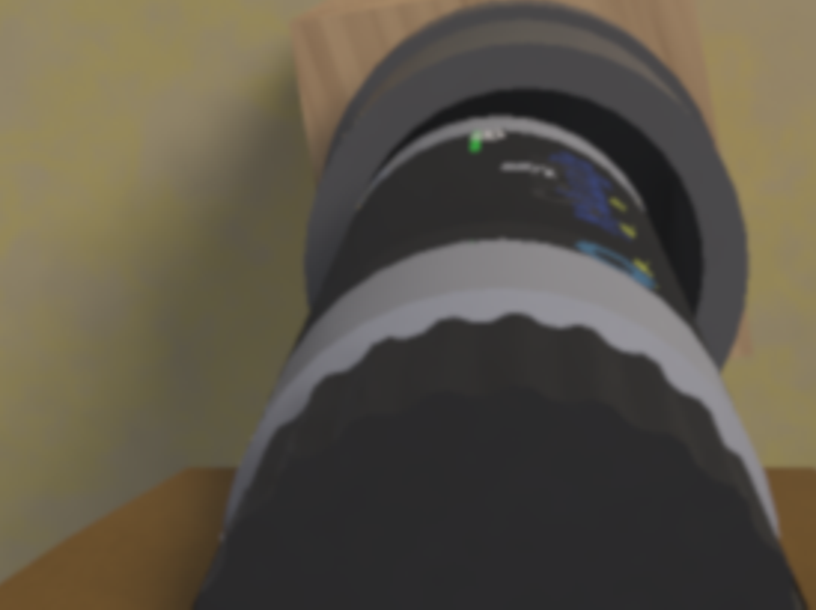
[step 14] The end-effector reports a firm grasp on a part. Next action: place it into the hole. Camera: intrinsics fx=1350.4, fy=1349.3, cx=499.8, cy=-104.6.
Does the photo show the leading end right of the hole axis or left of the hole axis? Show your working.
Leading end at (500, 270), hole at (526, 265)
Gap along the axis ≈ 4.9 mm
Pushed straight in, it lands at (500, 258)
Its miss has a component of 26.1 px left
Scale that way ≈ 8.86 px/mm
Offset = 26.1 / 8.86 = 2.9 mm
Final answer: left

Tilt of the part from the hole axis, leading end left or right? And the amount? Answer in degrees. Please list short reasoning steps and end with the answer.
Leading end at (500, 270)
50 mm back along its center line: (500, 462)
If it were straight, that would be at (500, 462)
The difference has a component of 0.1 px right
At about 13.85 px/mm, that's 0.1 / 13.85 = 0.0 mm
Its rear end leans asin(0.0 / 50) = 0° that way
Final answer: 0°

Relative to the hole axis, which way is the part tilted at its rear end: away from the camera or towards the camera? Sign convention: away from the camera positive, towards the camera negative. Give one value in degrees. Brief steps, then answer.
If it were straight, the part would be seen about 16° from end-on
It's seen about 16° from end-on
Its rear end leans 16 - 16 = 0°
Final answer: 0
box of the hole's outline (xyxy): [349, 87, 703, 442]
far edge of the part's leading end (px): (505, 407)
